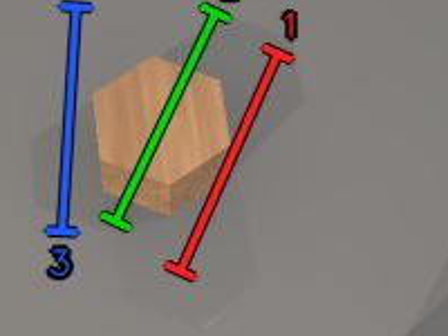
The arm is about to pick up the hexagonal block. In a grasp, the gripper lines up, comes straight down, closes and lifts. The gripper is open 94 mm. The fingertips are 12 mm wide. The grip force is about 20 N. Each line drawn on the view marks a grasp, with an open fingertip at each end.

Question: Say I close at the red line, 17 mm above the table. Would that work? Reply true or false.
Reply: false
